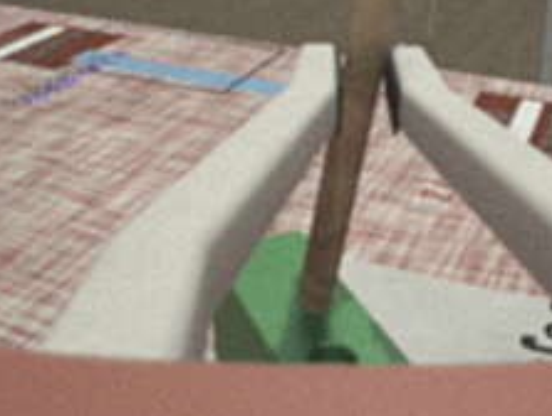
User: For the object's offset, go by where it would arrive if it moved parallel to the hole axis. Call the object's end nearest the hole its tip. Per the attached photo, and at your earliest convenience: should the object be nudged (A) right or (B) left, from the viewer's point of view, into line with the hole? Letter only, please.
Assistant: A

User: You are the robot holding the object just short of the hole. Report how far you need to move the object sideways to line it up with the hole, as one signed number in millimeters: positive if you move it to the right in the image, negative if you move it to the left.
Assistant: +4 mm

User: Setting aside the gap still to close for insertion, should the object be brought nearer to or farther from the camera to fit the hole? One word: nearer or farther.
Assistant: nearer

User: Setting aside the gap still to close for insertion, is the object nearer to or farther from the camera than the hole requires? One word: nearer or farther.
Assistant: farther

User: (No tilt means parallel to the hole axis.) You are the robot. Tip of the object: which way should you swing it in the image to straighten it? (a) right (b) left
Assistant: a

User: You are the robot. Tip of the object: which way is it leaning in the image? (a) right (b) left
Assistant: b
